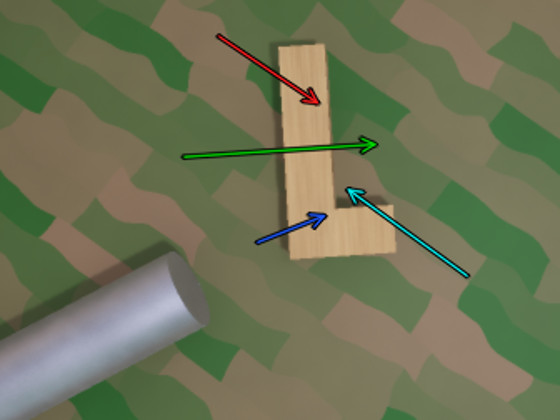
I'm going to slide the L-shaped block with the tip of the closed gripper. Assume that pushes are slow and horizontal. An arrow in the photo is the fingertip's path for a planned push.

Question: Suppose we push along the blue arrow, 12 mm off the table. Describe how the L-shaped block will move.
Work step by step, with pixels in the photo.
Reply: The push goes from [257, 242] to [324, 215].
In the photo, it goes mostly right.
The center of mass is at [321, 168].
The push's line passes below the center of mass.
Pushing right, below the center of mass, turns it counterclockwise.
Answer: It slides, and turns counterclockwise by about 20° (seen from above).
